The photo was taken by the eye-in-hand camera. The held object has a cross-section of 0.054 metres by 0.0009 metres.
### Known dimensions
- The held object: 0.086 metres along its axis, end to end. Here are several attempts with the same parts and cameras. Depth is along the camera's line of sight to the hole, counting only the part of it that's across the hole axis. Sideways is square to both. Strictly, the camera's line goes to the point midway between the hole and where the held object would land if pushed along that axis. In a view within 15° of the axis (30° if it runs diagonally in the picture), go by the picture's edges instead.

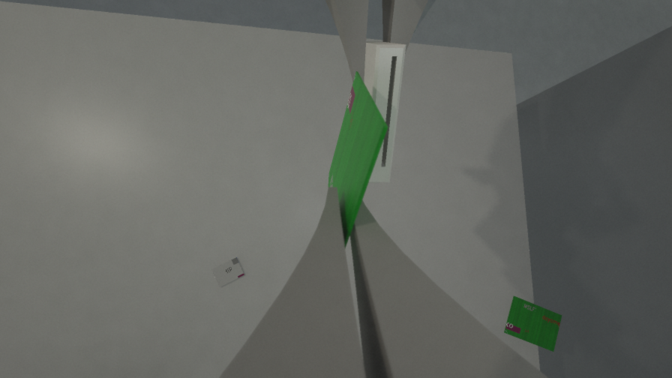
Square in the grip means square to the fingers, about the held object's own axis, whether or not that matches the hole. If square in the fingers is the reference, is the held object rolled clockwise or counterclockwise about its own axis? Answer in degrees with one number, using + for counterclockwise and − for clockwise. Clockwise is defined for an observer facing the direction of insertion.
-13.6

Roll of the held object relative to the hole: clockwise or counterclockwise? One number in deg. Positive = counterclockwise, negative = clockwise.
-13.6
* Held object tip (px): (342, 127)
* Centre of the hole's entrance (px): (388, 116)

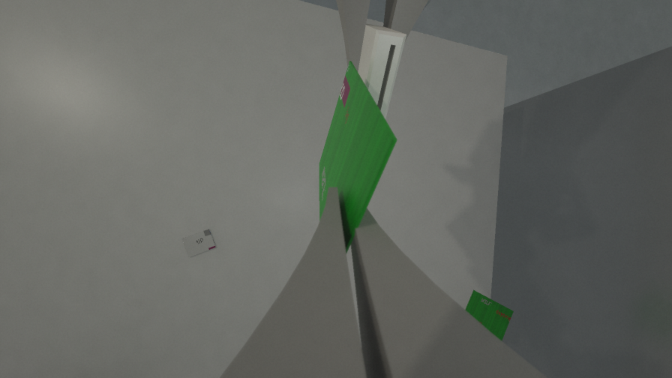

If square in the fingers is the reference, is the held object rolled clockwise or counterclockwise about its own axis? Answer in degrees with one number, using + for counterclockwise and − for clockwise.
-15.8

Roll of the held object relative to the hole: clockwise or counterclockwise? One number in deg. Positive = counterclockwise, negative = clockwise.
-8.4

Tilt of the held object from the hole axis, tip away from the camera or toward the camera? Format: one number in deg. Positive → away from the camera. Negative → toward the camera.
0.0
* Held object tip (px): (333, 117)
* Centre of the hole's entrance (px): (379, 107)

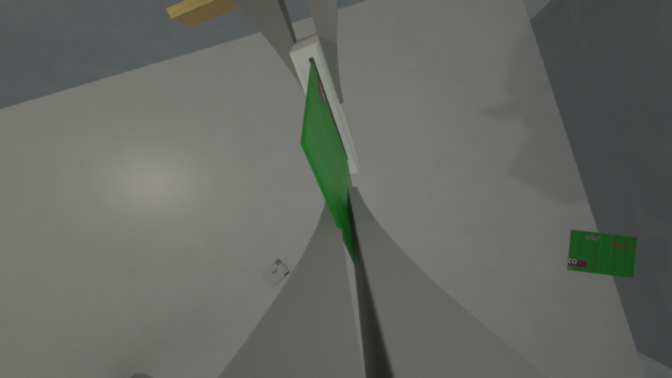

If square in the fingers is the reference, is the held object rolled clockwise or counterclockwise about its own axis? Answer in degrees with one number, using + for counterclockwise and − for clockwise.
19.1

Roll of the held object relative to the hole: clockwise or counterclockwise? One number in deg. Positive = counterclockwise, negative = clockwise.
0.0

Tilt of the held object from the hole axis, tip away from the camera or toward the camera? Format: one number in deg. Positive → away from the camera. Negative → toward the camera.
0.0
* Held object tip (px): (331, 117)
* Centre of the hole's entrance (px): (330, 114)

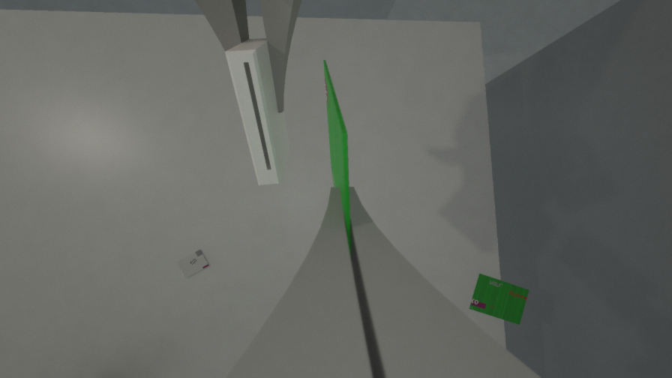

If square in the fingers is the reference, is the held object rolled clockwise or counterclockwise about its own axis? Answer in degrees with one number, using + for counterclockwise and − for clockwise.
3.8

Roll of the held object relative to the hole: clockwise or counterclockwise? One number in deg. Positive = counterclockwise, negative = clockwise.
0.0

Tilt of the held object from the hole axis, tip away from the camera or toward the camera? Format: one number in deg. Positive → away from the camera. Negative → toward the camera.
1.0
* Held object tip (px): (328, 119)
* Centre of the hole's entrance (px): (258, 122)

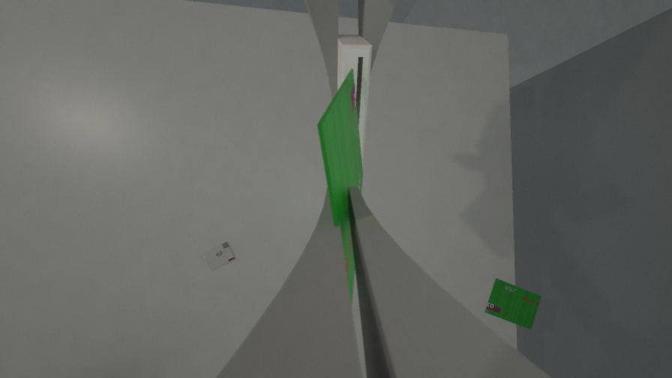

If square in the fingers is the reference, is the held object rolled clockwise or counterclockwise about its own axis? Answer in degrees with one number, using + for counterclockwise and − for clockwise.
8.2

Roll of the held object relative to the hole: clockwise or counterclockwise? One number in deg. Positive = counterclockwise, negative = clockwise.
8.5

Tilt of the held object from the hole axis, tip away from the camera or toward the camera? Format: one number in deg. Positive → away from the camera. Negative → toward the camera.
7.1
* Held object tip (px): (357, 126)
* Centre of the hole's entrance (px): (357, 116)
